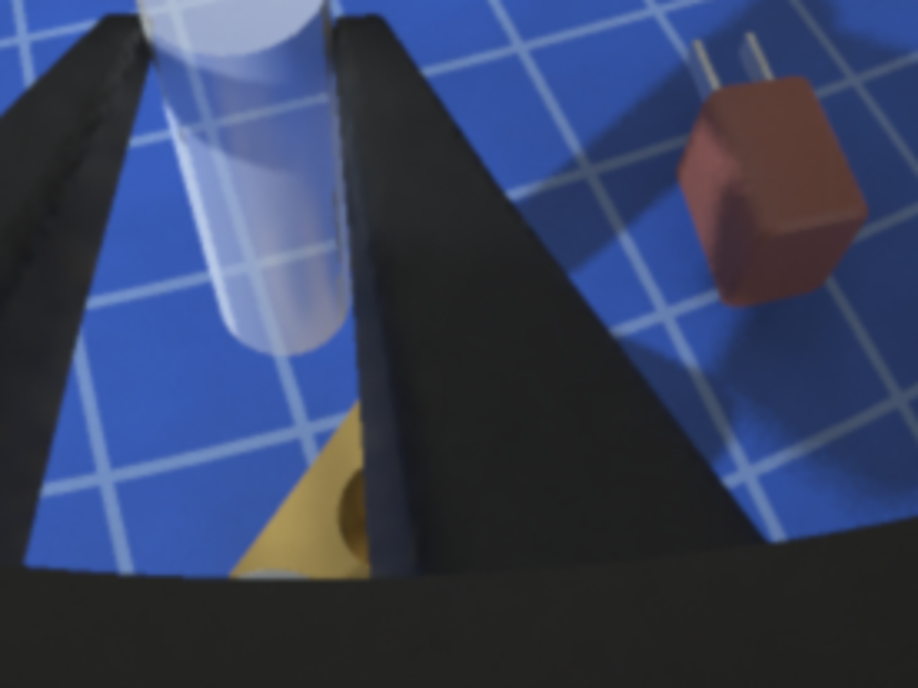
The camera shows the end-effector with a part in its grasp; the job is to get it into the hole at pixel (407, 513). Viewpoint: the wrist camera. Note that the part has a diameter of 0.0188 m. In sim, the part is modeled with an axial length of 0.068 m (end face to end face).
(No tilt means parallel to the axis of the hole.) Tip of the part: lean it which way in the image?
Left
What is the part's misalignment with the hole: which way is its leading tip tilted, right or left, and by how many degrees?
Right, 3 degrees
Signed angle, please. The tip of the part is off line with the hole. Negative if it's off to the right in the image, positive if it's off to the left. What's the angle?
-3°
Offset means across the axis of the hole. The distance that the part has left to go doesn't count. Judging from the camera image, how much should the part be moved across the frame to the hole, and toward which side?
19.6 mm toward the right
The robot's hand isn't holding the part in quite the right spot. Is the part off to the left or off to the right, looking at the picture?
It's off to the left.
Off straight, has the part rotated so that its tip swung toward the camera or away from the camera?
Away from the camera
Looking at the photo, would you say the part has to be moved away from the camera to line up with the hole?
No
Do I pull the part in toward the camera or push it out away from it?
Pull it in toward the camera, 26.2 mm.
